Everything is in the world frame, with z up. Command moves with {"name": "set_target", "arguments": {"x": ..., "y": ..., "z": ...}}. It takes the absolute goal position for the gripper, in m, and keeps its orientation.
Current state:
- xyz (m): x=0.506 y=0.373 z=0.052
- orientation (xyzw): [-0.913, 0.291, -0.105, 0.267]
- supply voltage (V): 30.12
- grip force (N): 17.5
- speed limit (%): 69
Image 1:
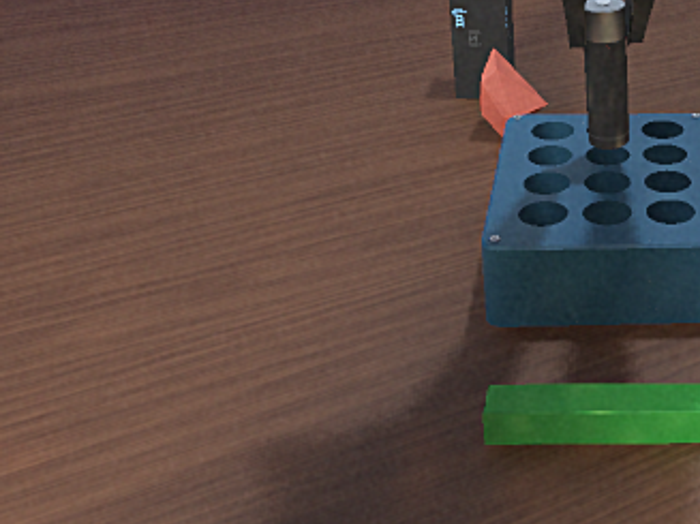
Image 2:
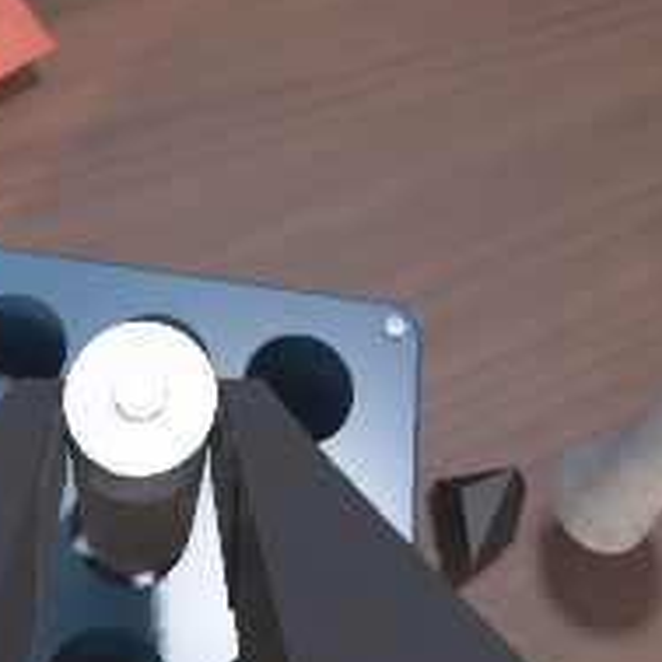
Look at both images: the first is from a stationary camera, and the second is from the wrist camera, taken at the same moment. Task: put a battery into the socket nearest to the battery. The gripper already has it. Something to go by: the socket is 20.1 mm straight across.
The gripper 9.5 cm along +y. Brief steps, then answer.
Now at x=0.506 y=0.373 z=0.052
Move by x=0.000 y=0.095 z=0.000
x: 0.506 + 0.000 = 0.506
y: 0.373 + 0.095 = 0.468
z: 0.052 + 0.000 = 0.052
Answer: {"name": "set_target", "arguments": {"x": 0.506, "y": 0.468, "z": 0.052}}
